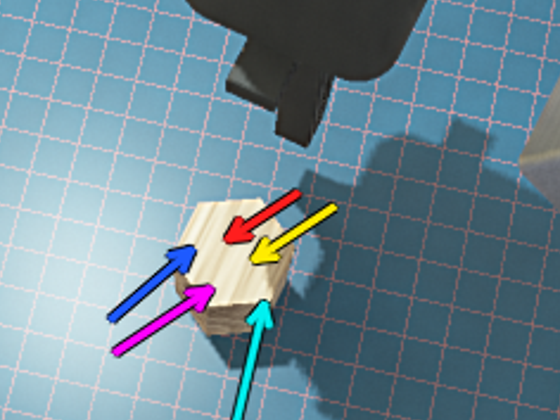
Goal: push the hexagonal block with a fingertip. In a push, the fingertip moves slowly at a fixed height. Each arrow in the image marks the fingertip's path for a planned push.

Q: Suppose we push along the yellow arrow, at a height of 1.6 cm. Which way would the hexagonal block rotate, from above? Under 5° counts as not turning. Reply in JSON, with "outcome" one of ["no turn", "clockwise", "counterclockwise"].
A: {"outcome": "no turn"}
